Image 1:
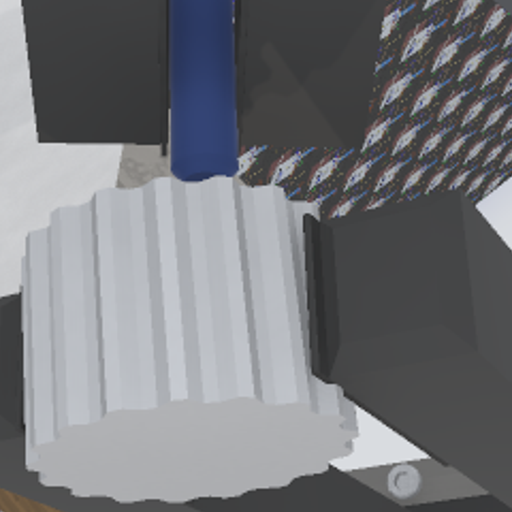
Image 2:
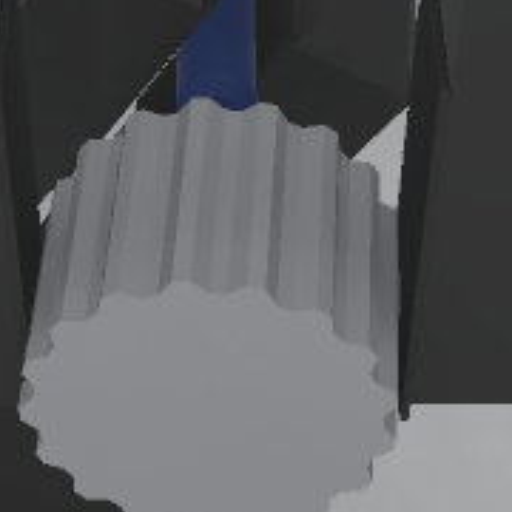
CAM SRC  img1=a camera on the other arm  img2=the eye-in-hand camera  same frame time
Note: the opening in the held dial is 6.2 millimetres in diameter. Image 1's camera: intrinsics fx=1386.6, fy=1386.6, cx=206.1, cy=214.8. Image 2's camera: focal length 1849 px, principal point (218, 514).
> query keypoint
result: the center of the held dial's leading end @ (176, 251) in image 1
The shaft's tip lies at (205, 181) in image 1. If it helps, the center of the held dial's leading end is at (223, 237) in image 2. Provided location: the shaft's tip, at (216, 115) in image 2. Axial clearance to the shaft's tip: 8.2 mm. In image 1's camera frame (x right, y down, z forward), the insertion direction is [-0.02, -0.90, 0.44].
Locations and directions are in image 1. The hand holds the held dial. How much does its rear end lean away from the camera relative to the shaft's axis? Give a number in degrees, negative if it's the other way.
-1
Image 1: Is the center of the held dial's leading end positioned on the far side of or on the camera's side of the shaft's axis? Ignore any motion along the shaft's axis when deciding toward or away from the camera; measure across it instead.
camera's side
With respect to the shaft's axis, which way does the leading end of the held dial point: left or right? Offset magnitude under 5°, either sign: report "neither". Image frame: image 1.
neither
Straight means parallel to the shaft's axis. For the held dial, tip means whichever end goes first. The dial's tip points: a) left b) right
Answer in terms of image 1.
a
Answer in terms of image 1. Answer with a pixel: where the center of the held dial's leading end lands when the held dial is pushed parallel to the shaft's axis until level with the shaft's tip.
(175, 162)
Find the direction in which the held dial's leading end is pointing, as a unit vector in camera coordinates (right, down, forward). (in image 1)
[-0.08, -0.89, 0.46]
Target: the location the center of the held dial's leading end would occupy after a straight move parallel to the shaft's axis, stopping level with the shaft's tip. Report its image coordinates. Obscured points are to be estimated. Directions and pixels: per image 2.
(223, 160)
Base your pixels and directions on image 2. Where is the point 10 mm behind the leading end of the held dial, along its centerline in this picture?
(214, 338)
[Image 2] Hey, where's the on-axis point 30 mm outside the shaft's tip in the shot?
(218, 429)
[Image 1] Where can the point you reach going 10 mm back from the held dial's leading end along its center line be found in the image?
(186, 365)
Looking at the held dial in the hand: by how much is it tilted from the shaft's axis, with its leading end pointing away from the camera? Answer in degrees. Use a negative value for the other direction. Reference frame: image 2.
0
